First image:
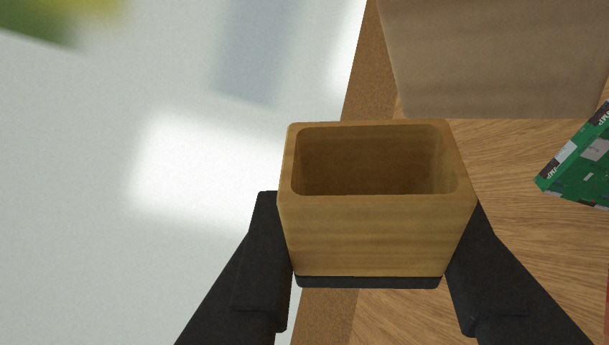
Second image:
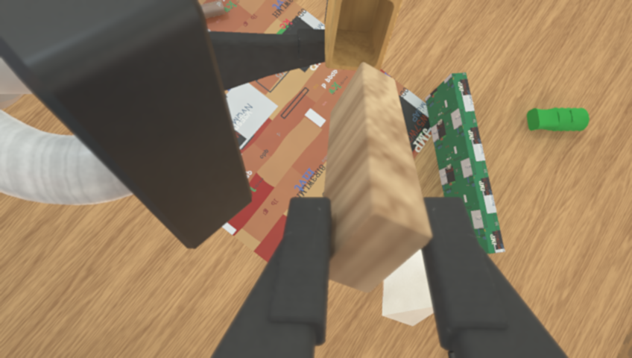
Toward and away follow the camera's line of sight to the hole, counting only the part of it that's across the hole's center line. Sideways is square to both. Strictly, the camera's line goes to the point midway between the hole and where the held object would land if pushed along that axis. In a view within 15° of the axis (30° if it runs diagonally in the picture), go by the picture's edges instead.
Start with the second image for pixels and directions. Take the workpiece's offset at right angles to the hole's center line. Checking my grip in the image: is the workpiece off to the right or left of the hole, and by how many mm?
Left, 1.7 mm

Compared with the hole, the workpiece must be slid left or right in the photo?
Right

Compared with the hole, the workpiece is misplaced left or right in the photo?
Left

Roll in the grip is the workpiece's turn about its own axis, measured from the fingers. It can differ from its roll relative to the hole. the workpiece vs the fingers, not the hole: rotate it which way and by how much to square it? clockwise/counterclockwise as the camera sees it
counterclockwise, 31°

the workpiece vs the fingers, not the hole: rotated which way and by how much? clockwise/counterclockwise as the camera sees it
clockwise, 31°

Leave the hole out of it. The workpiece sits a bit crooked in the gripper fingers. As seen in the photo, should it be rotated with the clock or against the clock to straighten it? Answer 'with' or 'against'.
against

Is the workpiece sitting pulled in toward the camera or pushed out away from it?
Pushed out away from the camera, 16.2 mm.

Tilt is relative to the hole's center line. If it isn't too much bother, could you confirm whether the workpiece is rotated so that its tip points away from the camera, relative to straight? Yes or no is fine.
Yes

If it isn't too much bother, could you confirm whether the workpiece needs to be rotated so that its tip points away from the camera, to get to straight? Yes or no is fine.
No

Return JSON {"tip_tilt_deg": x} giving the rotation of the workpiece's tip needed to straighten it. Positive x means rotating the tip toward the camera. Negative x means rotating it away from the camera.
{"tip_tilt_deg": 18}

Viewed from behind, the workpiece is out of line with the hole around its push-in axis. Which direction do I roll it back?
Counterclockwise

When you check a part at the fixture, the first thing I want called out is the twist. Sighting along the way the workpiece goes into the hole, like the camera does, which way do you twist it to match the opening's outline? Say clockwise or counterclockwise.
counterclockwise
